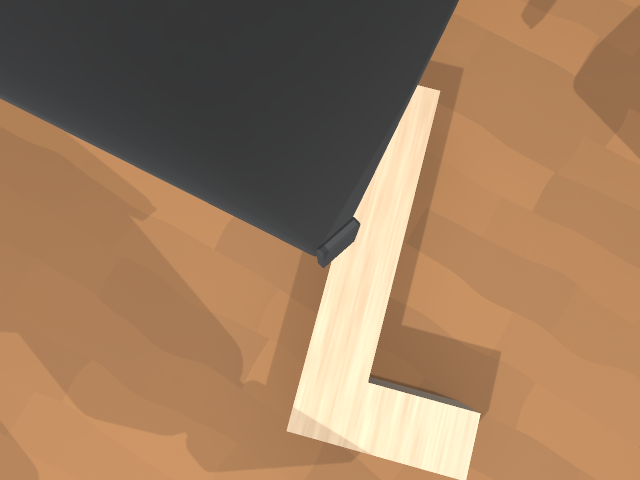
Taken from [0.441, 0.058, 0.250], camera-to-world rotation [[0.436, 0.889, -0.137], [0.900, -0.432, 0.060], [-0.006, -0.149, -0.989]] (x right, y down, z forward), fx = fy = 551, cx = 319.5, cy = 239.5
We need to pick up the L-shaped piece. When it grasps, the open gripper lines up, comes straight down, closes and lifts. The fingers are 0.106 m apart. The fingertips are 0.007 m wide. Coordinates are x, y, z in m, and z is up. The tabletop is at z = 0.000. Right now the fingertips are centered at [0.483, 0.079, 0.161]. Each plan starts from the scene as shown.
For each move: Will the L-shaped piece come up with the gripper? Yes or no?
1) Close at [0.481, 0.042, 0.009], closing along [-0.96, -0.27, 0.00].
No
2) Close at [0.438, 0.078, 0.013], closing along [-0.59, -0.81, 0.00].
Yes
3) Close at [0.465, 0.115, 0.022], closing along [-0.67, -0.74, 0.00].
No
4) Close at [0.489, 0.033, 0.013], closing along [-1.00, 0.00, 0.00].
No
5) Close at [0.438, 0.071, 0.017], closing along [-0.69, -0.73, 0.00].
Yes
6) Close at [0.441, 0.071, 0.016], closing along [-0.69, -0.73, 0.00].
Yes
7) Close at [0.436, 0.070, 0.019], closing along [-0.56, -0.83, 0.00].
Yes
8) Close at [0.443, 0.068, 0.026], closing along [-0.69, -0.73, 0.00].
Yes
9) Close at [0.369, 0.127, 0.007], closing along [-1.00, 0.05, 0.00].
No
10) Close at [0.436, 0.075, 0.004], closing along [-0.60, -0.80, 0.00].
Yes
